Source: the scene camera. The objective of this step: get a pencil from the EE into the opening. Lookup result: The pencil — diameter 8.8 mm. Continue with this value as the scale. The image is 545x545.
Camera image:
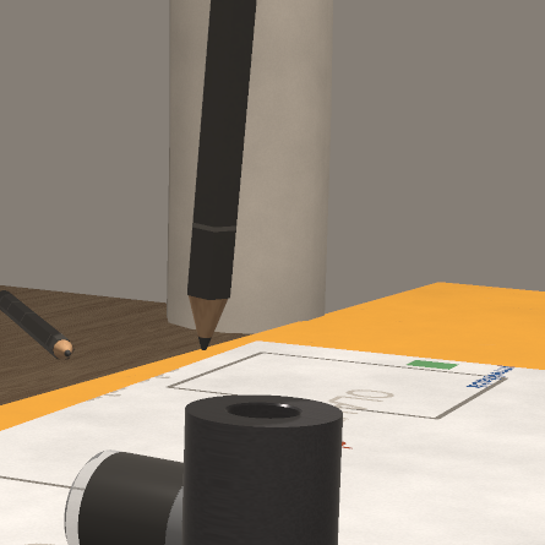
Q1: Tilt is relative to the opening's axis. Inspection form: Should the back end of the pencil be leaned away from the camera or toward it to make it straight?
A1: The back end should be leaned 8.6° away from the camera.
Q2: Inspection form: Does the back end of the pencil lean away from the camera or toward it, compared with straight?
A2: The back end leans 8.6° toward the camera.
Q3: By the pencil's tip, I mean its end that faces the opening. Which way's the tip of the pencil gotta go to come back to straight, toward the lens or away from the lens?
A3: Toward
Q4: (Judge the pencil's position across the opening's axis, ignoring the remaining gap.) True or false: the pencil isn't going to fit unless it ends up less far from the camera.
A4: True
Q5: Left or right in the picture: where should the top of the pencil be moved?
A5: Left
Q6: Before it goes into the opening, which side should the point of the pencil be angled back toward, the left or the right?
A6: It should be angled back toward the right.
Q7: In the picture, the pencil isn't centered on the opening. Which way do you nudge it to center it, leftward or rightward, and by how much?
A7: Rightward, 11.0 mm
